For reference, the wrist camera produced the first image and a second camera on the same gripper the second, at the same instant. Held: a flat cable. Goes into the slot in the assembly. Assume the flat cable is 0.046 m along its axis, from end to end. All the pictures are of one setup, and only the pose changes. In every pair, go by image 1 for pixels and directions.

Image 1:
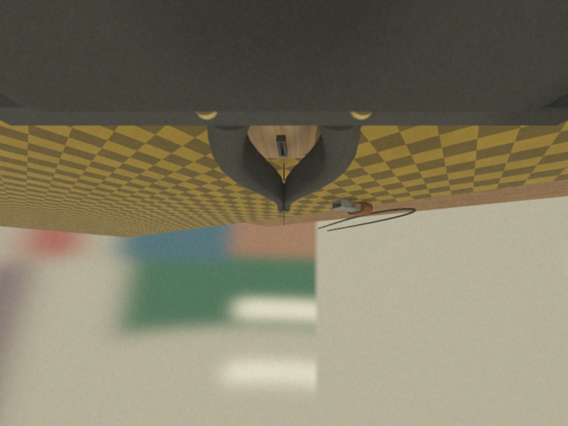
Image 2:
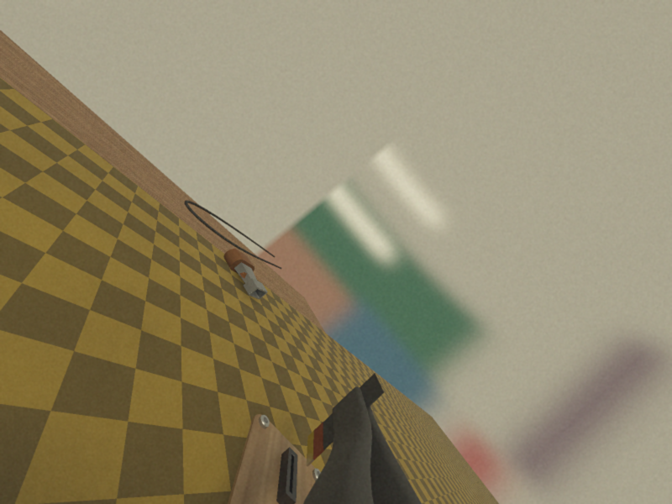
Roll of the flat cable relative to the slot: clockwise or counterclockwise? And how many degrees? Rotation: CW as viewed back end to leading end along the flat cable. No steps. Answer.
Clockwise, 4°
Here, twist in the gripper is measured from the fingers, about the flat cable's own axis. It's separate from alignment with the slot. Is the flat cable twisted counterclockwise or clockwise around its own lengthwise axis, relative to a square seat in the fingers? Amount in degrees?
0°
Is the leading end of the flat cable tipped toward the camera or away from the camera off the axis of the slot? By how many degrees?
0°
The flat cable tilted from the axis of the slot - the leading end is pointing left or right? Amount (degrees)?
Left, 2°

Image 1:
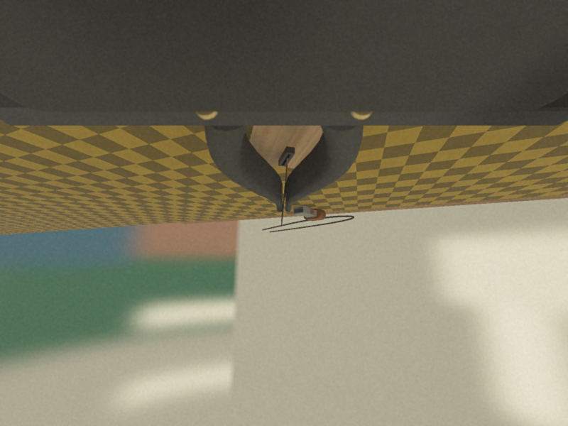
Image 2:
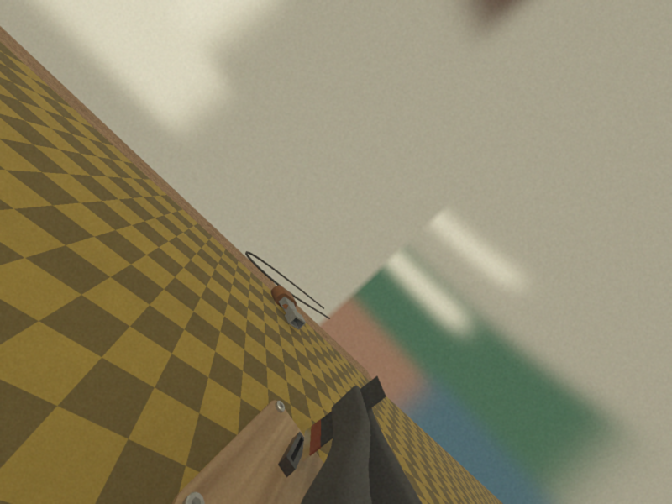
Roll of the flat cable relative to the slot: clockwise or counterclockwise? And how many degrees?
Counterclockwise, 16°
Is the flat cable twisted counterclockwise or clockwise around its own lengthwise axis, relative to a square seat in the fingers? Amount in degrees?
0°
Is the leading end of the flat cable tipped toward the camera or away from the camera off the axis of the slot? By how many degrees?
Away, 2°
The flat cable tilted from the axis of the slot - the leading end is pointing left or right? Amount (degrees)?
Right, 5°

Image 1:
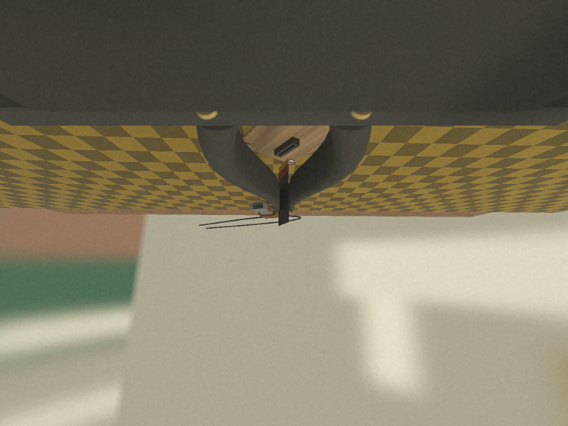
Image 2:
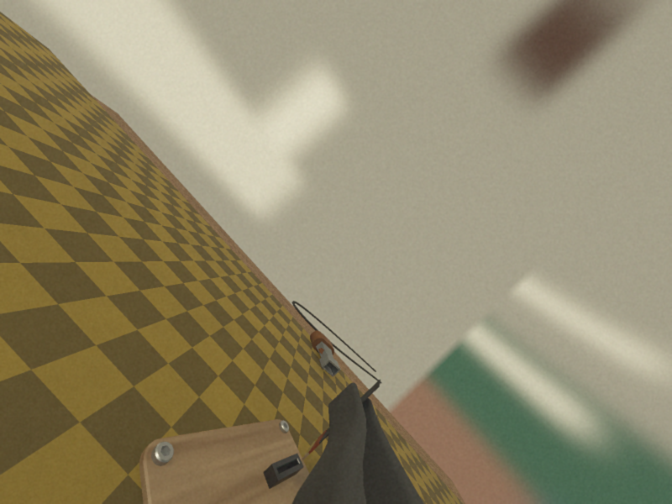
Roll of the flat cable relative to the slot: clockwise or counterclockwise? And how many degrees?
Counterclockwise, 14°
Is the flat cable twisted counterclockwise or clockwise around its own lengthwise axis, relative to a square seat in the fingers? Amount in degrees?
Clockwise, 23°
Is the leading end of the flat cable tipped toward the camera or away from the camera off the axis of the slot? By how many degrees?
0°
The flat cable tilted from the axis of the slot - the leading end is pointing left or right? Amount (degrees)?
0°
